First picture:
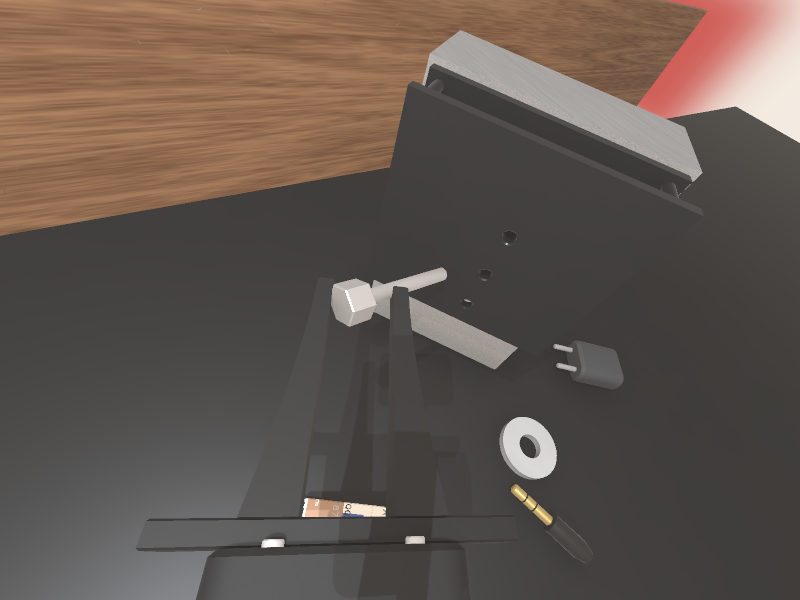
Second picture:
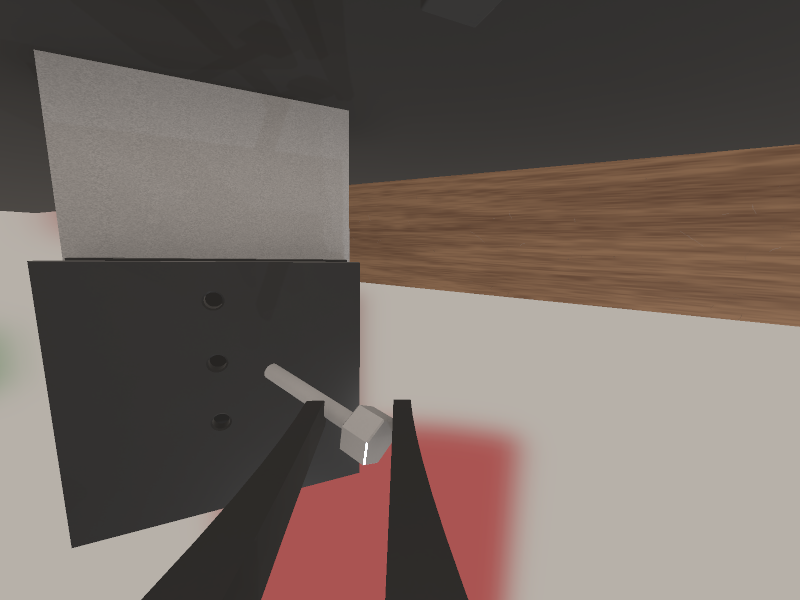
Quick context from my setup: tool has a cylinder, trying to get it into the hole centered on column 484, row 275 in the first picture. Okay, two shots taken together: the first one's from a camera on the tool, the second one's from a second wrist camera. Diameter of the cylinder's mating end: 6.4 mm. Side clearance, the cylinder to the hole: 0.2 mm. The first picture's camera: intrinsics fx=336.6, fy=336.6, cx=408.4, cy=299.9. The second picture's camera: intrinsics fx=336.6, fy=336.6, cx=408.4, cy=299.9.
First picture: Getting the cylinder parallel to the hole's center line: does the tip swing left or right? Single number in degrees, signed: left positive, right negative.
30
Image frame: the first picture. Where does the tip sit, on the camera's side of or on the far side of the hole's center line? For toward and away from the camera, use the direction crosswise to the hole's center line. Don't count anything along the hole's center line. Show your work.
The first picture: tip at x=443, y=273, hole at x=484, y=275
The second picture: tip at x=270, y=370, hole at x=217, y=363
Let g be the gap along the axis, d the offset away from the first picture's camera, and s the offset to the right in the first picture
s ≈ -19.8 mm
In the first picture it looks 5.3 mm out along the axis: 0.68 g + 0.73 d + 0.06 s = 5.3
In the second picture it looks -0.4 mm out along the axis: 0.32 g - 0.87 d + 0.37 s = -0.4
Solving: g = 13.0 mm, d = -3.2 mm
=> camera's side
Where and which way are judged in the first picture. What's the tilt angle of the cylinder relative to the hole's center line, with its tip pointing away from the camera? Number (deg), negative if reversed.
16
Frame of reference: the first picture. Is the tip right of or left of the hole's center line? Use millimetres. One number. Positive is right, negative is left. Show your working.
Tip at x=443, y=273, hole at x=484, y=275
Gap along the axis ≈ 12.9 mm
Pushed straight in, it lands at x=450, y=257
Its miss has a component of 38.5 px left
Scale that way ≈ 1.94 px/mm
Offset = 38.5 / 1.94 = 19.8 mm
=> -19.8
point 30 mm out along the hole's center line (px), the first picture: x=470, y=317
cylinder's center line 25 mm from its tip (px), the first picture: x=406, y=285
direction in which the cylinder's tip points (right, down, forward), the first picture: [0.73, -0.26, 0.64]
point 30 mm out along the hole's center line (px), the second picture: x=209, y=391
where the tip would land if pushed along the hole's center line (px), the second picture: x=268, y=360
